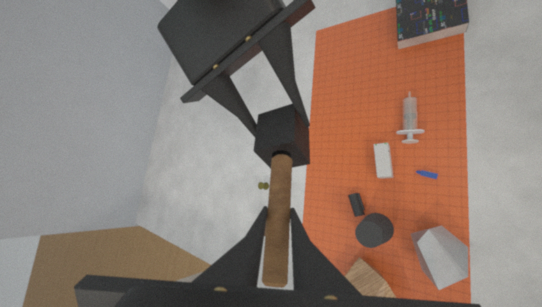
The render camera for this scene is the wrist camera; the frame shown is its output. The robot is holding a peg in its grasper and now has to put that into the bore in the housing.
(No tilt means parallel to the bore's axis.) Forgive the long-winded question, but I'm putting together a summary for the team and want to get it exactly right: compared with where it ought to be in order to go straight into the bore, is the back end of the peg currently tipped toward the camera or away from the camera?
Away
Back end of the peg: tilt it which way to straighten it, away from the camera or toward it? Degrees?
Toward the camera, 6.9°
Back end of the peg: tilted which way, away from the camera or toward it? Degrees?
Away from the camera, 6.9°
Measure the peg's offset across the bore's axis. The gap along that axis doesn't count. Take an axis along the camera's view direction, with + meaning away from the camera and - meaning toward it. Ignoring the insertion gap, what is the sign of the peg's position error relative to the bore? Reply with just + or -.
-
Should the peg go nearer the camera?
No
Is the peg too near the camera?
Yes
